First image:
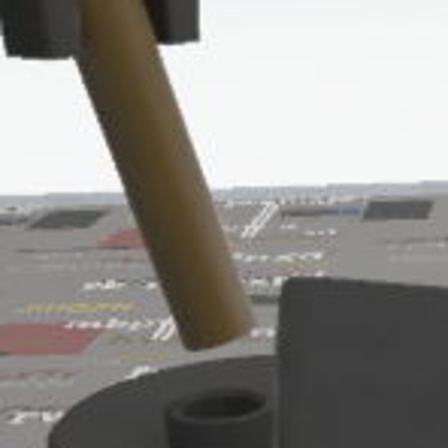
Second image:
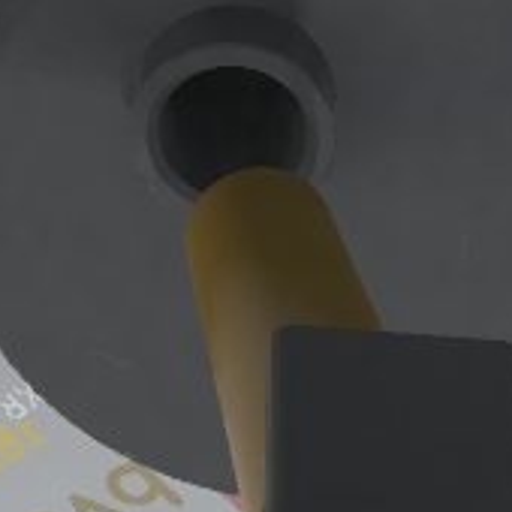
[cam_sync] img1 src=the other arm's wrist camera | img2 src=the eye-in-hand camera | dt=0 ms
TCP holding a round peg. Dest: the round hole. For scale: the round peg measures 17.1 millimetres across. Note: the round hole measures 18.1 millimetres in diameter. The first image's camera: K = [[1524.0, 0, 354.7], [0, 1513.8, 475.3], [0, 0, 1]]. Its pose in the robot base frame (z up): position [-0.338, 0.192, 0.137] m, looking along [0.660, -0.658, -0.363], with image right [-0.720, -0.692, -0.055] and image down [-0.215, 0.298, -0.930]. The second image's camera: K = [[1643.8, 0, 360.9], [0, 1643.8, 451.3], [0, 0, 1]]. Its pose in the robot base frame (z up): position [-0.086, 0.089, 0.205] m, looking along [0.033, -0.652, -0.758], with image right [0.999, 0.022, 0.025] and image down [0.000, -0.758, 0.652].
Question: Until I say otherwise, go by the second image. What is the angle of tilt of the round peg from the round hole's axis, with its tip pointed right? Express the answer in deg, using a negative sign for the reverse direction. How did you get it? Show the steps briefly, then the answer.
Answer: Tip at (260, 238)
20 mm back along its center line: (283, 309)
If it were straight, that would be at (256, 344)
The difference has a component of 25.1 px right
At about 9.61 px/mm, that's 25.1 / 9.61 = 2.6 mm
Its tail end leans asin(2.6 / 20) = 7° that way, so its tip points left
Answer: -7
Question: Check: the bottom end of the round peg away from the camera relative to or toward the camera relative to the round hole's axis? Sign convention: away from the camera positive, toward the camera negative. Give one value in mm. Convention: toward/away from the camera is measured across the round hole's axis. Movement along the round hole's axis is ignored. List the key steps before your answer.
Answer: The second image: tip at (260, 238), round hole at (233, 140)
The first image: tip at (220, 334), round hole at (220, 404)
Let g be the gap along the axis, d the offset away from the second image's camera, and s the offset to the right in the second image
s ≈ 3.7 mm
In the second image it looks 10.8 mm out along the axis: 0.5 g + 0.87 d - 0.02 s = 10.8
In the first image it looks 15.2 mm out along the axis: 0.95 g + 0.18 d + 0.25 s = 15.2
Solving: g = 14.2 mm, d = 4.3 mm
Answer: 4.3
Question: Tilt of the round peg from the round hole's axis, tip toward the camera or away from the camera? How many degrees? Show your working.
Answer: Tip at (260, 238)
20 mm back along its center line: (283, 309)
If it were straight, that would be at (256, 344)
The difference has a component of 33.2 px toward the camera
At about 7.74 px/mm, that's 33.2 / 7.74 = 4.3 mm
Its tail end leans asin(4.3 / 20) = 12° that way, so its tip points away from the camera
Answer: Away, 12 deg
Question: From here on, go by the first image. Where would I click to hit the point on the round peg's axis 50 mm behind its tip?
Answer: (138, 114)
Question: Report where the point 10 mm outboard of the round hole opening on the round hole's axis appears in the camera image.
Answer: (216, 360)
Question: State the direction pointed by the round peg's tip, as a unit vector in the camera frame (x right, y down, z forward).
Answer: [0.30, 0.87, 0.39]
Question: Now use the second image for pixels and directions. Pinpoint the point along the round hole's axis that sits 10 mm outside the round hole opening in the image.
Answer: (230, 184)
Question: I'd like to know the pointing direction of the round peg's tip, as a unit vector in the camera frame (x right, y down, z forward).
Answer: [-0.17, -0.48, 0.86]
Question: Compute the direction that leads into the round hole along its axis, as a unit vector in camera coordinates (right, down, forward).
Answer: [-0.03, -0.65, 0.76]
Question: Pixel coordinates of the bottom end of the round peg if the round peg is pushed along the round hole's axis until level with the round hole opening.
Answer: (262, 174)
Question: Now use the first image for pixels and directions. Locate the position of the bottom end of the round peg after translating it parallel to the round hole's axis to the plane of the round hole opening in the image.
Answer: (226, 395)
